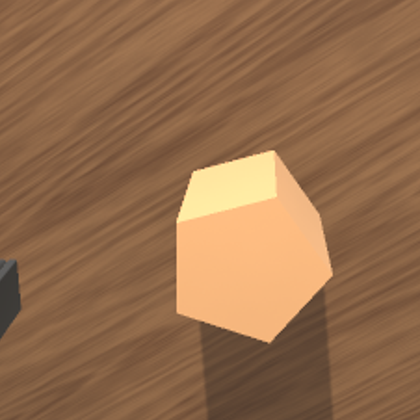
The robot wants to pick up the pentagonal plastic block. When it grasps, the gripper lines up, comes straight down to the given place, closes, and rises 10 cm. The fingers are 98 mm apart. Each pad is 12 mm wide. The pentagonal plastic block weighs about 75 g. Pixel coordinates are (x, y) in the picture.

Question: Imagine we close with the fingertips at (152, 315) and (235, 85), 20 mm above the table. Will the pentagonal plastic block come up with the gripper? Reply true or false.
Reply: true
